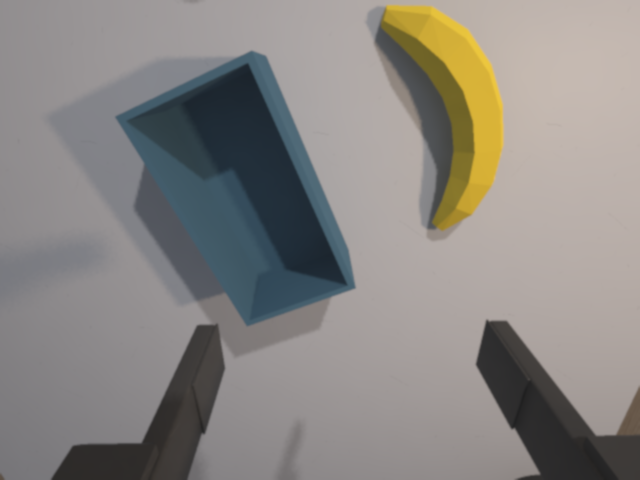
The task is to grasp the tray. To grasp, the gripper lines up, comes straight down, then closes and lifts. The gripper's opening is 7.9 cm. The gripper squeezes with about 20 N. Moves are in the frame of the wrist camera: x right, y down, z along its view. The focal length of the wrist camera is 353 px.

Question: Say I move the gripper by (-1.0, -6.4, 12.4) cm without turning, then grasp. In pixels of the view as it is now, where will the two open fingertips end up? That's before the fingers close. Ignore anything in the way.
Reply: (259, 191) and (379, 189)

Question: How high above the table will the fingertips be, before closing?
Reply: 2.4 cm

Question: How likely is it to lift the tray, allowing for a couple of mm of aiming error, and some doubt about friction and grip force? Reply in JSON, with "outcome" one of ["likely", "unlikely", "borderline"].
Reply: {"outcome": "likely"}

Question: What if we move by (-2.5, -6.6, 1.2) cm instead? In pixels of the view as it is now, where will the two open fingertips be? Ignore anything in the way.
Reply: (156, 140) and (389, 137)

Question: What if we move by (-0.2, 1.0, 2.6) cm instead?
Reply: (236, 352) and (444, 349)
